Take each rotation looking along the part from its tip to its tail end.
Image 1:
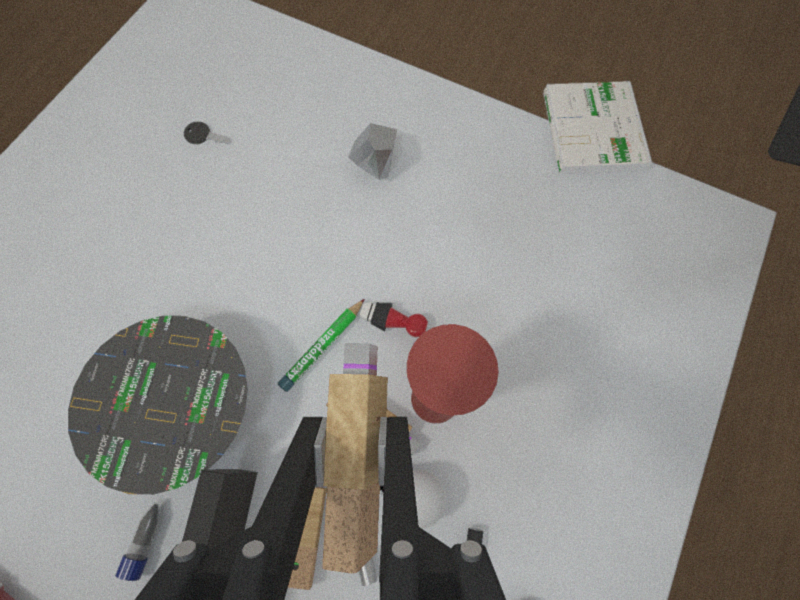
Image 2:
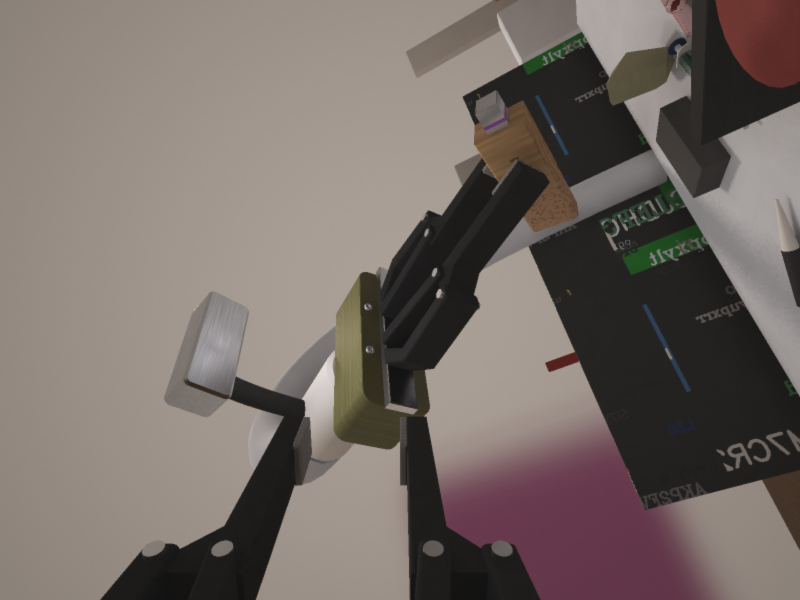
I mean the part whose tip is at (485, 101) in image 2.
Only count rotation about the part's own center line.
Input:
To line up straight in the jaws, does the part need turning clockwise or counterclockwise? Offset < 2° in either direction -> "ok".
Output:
Counterclockwise
